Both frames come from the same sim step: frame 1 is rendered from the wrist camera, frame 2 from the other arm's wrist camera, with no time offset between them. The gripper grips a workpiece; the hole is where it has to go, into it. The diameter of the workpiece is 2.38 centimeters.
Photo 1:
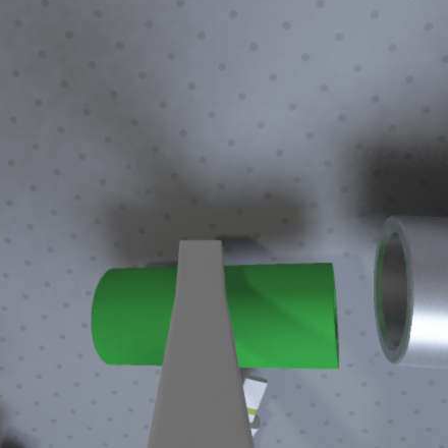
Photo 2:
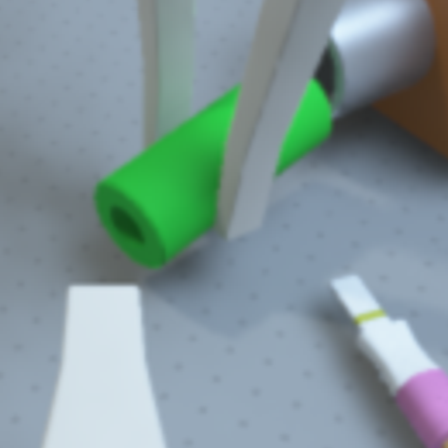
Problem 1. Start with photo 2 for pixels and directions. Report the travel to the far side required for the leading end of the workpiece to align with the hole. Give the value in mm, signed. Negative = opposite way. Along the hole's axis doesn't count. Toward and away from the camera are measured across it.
5.8

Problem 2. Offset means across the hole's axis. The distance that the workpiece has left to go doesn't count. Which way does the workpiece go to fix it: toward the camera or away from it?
Away from the camera, 5.8 mm.

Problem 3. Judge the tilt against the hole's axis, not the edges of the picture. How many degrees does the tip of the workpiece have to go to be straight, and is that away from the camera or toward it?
3°, toward the camera

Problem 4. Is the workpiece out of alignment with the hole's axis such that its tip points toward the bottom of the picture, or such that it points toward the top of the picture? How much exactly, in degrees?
12° up
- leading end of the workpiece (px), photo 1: x=335, y=314
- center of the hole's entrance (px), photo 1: x=389, y=288
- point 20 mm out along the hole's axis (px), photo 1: x=297, y=282
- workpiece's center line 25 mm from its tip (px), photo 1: x=229, y=315
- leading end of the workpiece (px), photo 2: x=293, y=104
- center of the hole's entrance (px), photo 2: x=301, y=65
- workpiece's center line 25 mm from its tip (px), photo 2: x=223, y=155
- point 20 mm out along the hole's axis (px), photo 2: x=238, y=90
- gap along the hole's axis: 10.4 mm
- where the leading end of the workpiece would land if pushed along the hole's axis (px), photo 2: x=325, y=90
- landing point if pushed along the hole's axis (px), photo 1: x=381, y=317
